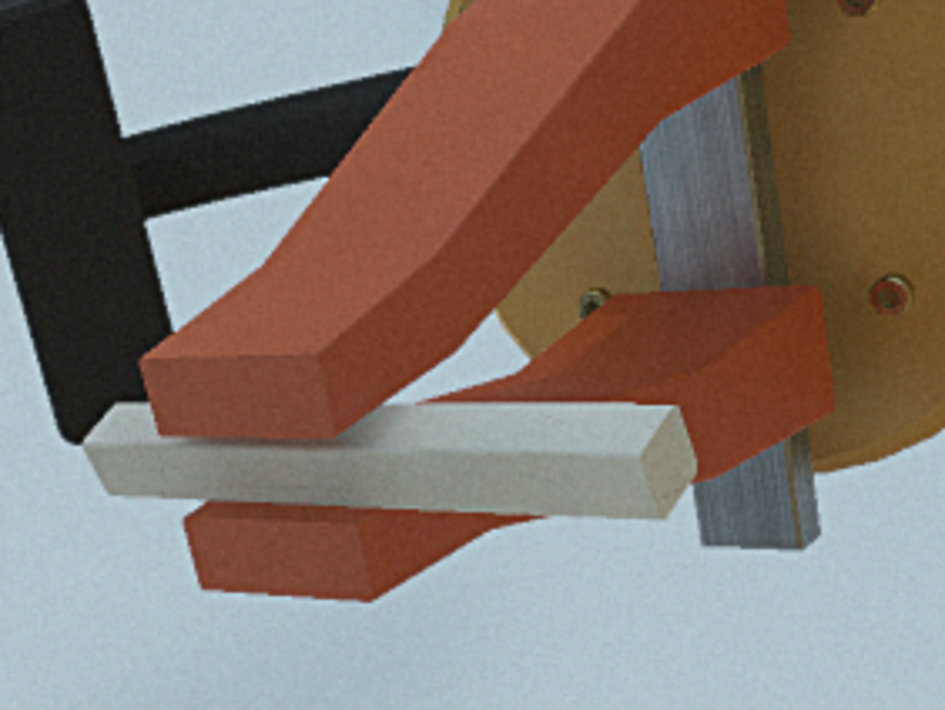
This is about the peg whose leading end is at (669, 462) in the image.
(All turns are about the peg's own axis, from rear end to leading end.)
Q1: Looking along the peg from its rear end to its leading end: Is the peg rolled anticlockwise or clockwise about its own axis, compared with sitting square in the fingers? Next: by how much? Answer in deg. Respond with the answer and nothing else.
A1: 16° clockwise
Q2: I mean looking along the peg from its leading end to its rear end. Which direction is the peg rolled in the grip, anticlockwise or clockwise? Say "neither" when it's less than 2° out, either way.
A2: Anticlockwise
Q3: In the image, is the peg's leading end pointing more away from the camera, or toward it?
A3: Toward
